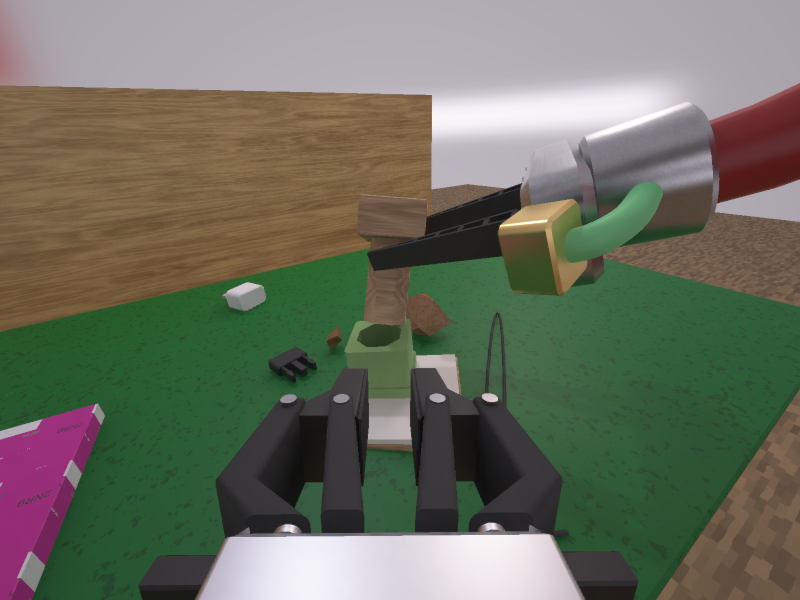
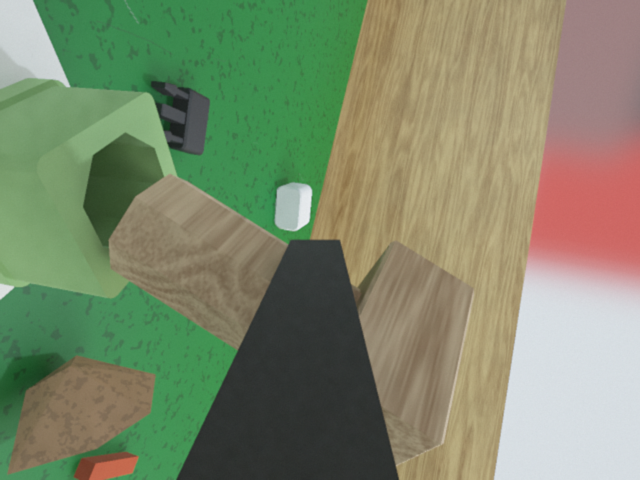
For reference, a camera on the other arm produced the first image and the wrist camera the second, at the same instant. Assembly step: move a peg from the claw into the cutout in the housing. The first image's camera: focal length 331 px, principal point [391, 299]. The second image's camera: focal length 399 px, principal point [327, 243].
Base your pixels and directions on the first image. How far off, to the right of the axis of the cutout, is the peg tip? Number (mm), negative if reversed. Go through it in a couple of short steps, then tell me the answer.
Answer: Leading end at [384, 321], cutout at [379, 334]
Gap along the axis ≈ 8.1 mm
Pushed straight in, it lands at [386, 330]
Its miss has a component of 7.5 px to the right
Scale that way ≈ 1.25 px/mm
Offset = 7.5 / 1.25 = 6.0 mm
Final answer: 6.0
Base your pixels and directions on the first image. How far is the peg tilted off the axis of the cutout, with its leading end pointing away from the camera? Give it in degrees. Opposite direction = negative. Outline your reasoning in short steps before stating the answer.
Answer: If it were straight, the peg would be seen about 61° from end-on
It's seen about 83° from end-on
Its back end leans 83 - 61 = 22° further from the camera, so its leading end points nearer to the camera
Final answer: -22
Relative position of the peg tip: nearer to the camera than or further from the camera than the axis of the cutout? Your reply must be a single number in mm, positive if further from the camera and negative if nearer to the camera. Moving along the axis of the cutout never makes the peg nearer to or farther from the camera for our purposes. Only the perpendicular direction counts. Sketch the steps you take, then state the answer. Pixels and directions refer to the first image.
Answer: The first image: leading end at [384, 321], cutout at [379, 334]
The second image: leading end at [151, 222], cutout at [130, 194]
Let g be the gap along the axis, d the offset away from the first image's camera, and s the offset to the right in the first image
s ≈ 6.0 mm
In the first image it looks 9.4 mm out along the axis: 0.86 g + 0.52 d - 0.01 s = 9.4
In the second image it looks 7.7 mm across the axis (down is positive): 0.64 d + 0.77 s = 7.7
Solving: g = 8.1 mm, d = 4.8 mm
Final answer: 4.8
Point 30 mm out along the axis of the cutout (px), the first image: [373, 300]
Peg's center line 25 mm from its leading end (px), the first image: [387, 290]
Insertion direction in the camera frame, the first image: [0.12, 0.90, 0.43]
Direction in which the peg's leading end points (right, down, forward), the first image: [-0.10, 0.99, 0.06]
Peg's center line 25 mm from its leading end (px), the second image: [220, 266]
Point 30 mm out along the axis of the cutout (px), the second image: [220, 206]
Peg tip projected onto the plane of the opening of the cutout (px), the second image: [127, 219]
